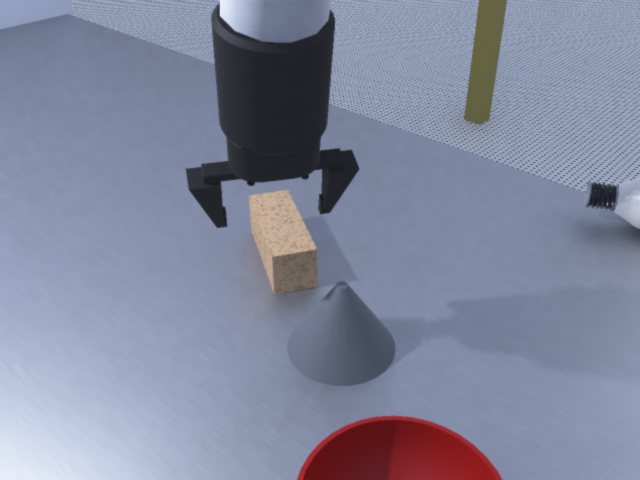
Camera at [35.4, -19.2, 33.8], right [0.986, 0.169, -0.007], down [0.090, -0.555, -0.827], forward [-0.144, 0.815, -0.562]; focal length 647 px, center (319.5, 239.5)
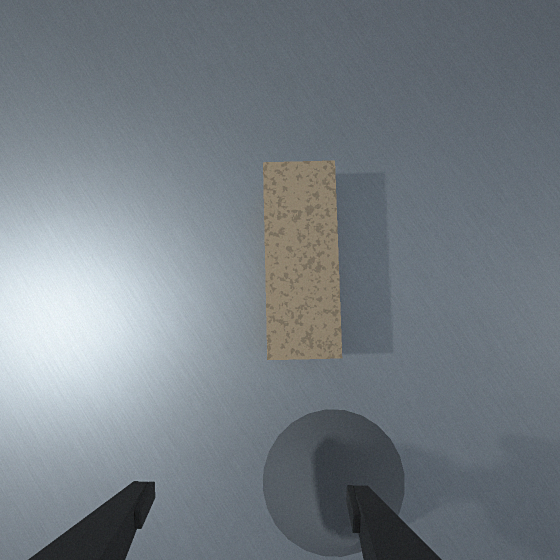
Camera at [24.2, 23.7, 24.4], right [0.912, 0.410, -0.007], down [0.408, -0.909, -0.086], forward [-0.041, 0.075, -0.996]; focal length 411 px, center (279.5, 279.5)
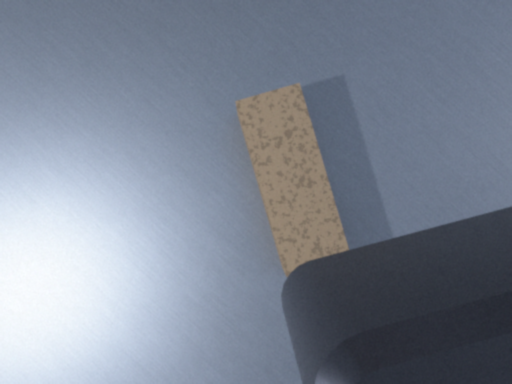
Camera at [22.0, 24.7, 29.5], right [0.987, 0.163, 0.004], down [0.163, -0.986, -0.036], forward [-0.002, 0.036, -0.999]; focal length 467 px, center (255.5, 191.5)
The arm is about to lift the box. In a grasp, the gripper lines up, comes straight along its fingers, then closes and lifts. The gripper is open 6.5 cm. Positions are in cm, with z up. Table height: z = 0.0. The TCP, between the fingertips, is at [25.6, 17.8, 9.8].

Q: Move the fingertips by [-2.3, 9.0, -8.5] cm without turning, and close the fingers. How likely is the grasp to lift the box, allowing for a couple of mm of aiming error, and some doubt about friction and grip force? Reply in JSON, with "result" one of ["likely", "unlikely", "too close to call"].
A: {"result": "likely"}

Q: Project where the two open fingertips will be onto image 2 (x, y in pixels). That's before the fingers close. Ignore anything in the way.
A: [234, 257] and [349, 259]
